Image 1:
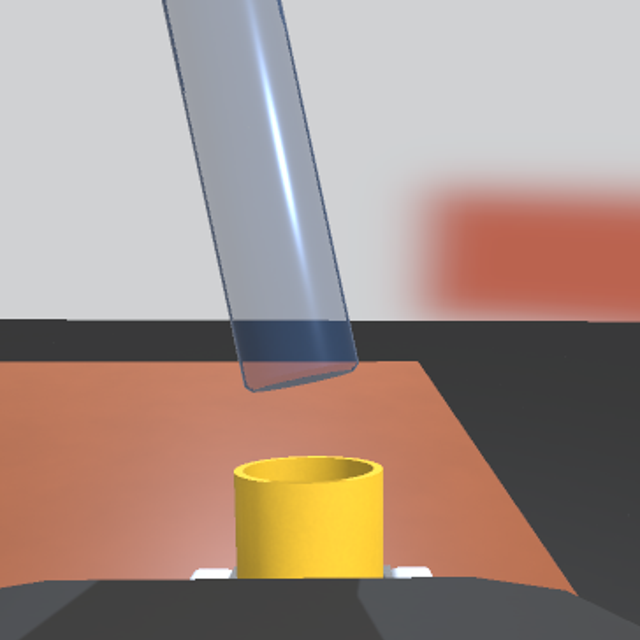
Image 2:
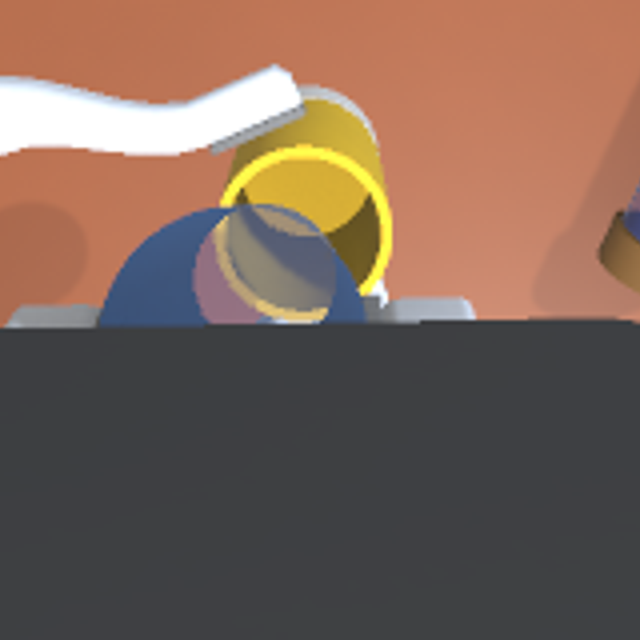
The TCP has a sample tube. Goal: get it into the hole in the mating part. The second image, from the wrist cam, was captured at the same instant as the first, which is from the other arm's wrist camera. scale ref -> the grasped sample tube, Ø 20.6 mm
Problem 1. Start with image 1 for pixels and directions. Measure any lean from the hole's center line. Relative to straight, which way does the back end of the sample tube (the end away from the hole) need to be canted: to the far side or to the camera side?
Camera side
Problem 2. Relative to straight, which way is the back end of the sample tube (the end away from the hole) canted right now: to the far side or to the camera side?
Far side
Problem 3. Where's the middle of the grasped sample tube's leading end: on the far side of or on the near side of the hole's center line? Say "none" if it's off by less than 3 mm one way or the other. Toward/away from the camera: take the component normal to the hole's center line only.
Near side
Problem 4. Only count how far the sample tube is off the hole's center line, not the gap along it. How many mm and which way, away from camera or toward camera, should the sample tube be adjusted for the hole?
5.6 mm away from the camera.
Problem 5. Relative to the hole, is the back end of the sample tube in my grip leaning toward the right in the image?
No
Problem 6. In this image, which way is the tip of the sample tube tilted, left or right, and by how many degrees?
Right, 11 degrees
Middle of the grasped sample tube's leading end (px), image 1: [303, 381]
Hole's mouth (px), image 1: [308, 468]
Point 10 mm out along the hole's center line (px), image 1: [307, 415]
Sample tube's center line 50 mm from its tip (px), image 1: [244, 105]
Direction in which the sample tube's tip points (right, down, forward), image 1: [0.21, 0.98, 0.01]
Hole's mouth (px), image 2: [303, 234]
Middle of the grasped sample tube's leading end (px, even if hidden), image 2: [265, 276]
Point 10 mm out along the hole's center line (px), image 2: [302, 251]
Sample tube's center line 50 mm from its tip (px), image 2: [255, 297]
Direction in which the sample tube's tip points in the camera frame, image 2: [-0.04, 0.16, 0.99]
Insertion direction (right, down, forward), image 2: [-0.02, -0.07, 1.00]
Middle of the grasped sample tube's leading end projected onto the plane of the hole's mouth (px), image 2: [269, 246]
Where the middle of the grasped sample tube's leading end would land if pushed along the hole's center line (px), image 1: [304, 474]
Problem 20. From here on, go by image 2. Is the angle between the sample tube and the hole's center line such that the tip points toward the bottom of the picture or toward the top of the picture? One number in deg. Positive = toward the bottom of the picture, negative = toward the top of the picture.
13
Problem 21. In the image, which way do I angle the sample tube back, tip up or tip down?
Tip up
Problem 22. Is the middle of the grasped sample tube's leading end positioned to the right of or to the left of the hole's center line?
Left
